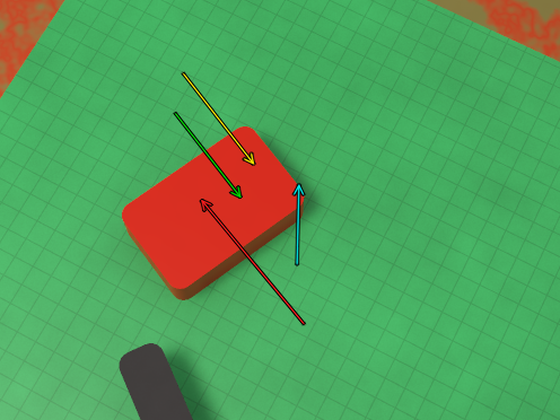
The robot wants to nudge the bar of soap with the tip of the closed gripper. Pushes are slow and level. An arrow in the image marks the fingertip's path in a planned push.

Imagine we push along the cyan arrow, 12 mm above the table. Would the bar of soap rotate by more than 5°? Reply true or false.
true
